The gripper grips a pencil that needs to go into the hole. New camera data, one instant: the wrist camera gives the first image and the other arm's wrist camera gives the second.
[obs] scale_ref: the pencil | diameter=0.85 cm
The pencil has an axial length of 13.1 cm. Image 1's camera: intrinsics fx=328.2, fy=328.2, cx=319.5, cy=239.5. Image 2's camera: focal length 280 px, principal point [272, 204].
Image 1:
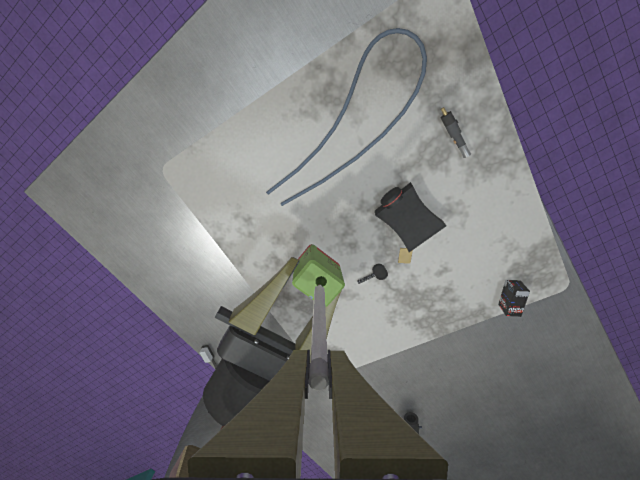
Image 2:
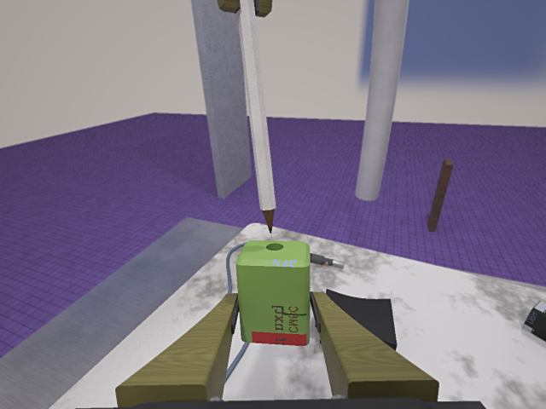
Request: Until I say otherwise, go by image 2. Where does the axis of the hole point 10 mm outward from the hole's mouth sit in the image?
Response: [274, 229]
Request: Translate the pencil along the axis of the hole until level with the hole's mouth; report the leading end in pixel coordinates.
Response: [271, 247]
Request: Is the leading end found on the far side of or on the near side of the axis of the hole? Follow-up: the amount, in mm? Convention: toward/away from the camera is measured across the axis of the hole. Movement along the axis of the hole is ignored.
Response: 0.1 mm to the near side
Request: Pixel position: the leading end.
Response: [270, 233]
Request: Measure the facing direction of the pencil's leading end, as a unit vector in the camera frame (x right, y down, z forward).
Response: [0.11, 0.97, 0.21]
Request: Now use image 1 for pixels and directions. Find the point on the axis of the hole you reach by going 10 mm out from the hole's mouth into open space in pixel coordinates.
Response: [321, 286]
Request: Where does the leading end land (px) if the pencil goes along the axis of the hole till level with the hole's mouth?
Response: [319, 280]
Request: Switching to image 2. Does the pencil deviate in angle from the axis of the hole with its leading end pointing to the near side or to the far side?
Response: Near side
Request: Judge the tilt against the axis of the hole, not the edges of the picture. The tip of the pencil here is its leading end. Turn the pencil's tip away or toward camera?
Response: away
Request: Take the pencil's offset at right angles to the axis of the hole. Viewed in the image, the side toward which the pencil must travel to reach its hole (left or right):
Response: Right
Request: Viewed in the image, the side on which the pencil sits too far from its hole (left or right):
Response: Left
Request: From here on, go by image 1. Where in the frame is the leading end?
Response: [319, 284]
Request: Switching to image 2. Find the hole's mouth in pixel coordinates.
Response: [274, 246]
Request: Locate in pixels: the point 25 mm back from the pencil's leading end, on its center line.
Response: [265, 187]
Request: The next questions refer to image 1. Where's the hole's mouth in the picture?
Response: [321, 281]
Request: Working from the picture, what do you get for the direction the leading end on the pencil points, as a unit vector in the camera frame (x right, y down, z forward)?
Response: [0.00, -0.18, 0.98]
